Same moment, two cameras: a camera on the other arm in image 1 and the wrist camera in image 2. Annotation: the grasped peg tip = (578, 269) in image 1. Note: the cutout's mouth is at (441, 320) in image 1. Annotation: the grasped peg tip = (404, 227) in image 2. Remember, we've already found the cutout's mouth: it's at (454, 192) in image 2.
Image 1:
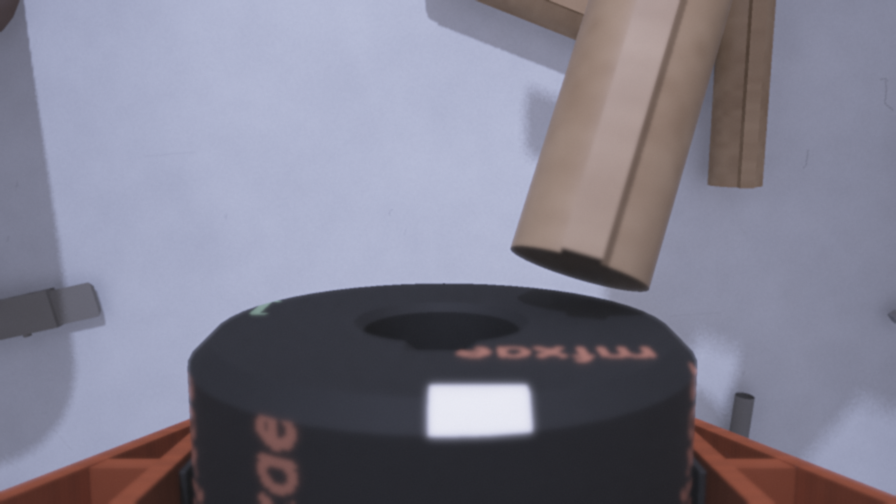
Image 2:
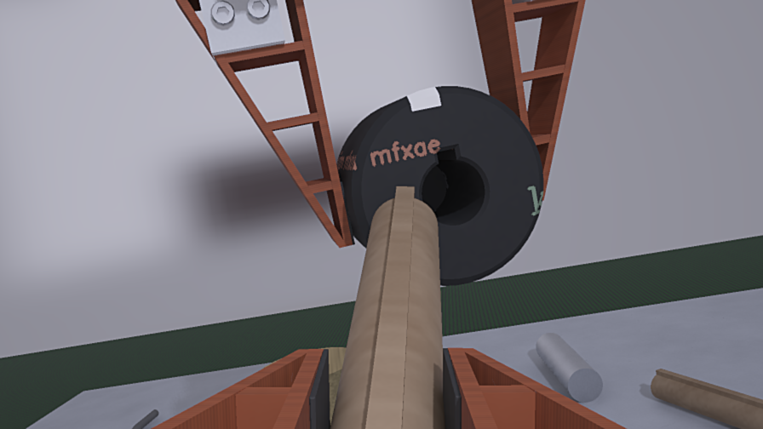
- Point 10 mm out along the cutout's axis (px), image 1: (441, 221)
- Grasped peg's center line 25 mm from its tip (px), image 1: (643, 55)
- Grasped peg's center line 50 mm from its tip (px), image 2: (394, 359)
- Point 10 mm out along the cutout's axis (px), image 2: (468, 195)
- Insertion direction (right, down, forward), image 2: [-0.19, -0.08, 0.98]
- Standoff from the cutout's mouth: 4.4 mm
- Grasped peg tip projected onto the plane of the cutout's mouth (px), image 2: (400, 225)
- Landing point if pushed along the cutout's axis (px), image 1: (577, 309)

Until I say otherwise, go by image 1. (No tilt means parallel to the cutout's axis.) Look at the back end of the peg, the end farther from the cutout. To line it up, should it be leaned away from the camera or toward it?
Toward it

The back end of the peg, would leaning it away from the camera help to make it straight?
No

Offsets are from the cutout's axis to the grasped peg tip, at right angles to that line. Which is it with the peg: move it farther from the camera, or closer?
Move it closer to the camera, 6.0 mm.

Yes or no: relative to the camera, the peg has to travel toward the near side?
Yes

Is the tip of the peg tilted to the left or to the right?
The tip is tilted to the left.

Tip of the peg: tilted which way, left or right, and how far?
17° to the left

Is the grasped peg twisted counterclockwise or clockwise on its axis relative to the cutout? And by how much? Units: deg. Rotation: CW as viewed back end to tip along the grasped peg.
Clockwise, 11°
